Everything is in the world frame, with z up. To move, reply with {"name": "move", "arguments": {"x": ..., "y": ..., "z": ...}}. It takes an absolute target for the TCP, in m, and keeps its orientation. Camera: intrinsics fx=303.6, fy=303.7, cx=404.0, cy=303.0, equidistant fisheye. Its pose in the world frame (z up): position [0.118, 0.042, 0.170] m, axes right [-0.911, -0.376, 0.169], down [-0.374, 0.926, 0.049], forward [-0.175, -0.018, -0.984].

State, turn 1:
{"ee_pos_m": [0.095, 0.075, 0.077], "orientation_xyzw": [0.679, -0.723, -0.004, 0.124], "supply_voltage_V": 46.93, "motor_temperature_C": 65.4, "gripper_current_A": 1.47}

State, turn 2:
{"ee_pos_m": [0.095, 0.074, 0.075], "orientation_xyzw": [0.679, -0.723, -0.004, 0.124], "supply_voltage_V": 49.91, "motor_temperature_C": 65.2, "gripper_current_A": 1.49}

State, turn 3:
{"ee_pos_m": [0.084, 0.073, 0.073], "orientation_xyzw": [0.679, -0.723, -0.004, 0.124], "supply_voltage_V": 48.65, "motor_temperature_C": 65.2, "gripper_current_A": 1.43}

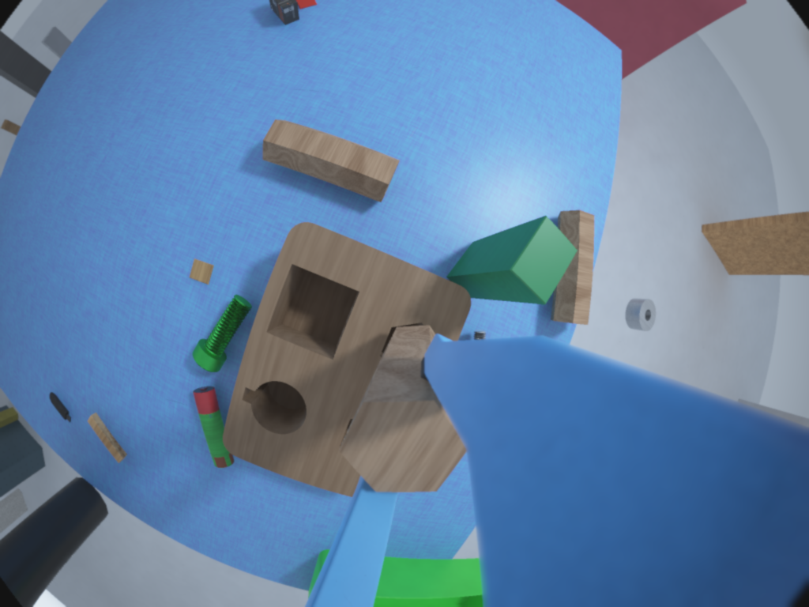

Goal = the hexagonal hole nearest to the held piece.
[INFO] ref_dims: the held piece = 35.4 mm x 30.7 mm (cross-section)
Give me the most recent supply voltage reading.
48.65 V

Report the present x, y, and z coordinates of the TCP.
[0.084, 0.073, 0.073]

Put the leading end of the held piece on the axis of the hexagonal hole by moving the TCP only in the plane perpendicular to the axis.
{"name": "move", "arguments": {"x": 0.084, "y": 0.074, "z": 0.073}}

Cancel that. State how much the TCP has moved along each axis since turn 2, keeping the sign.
[-0.011, -0.001, -0.002]
